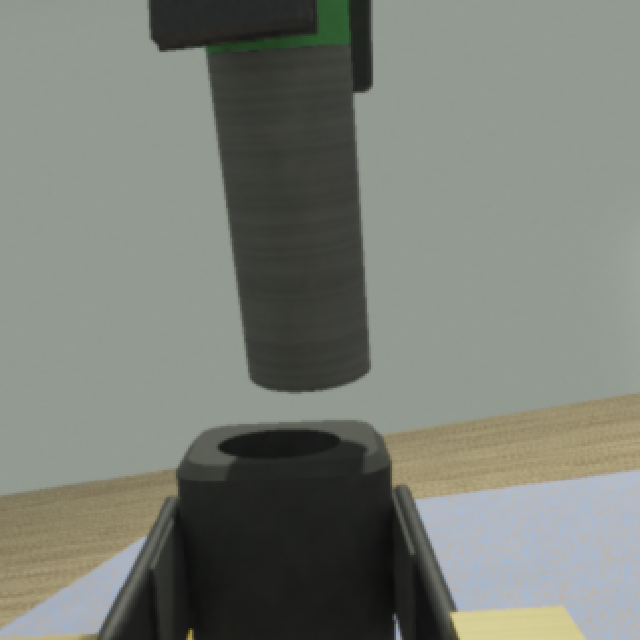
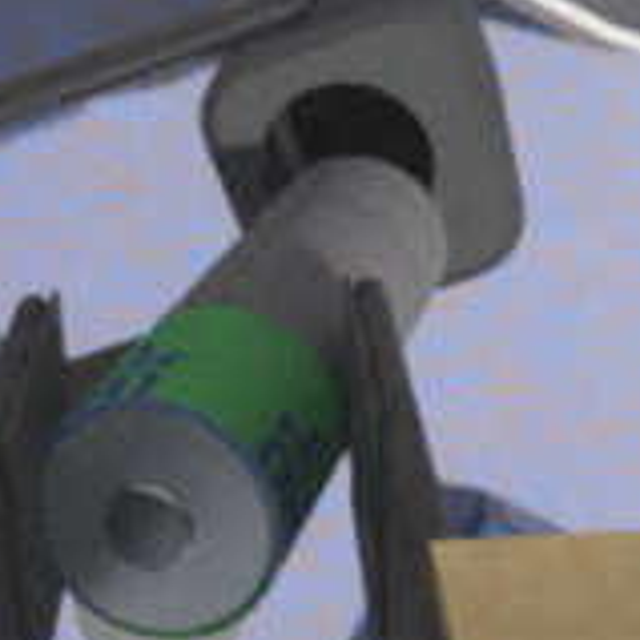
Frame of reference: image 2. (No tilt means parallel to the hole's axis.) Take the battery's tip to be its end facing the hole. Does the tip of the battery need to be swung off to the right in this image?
No.
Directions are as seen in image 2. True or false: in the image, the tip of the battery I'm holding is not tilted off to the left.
True
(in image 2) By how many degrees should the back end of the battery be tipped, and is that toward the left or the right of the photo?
11°, toward the right.
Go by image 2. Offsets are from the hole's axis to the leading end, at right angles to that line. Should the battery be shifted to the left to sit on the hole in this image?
Yes
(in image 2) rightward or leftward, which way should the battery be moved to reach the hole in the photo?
leftward
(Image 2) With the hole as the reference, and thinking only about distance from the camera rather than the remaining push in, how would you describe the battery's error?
Further from the camera than the target
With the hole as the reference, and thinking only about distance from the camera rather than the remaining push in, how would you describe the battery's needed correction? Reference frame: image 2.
Closer to the camera
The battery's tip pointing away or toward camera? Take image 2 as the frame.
toward
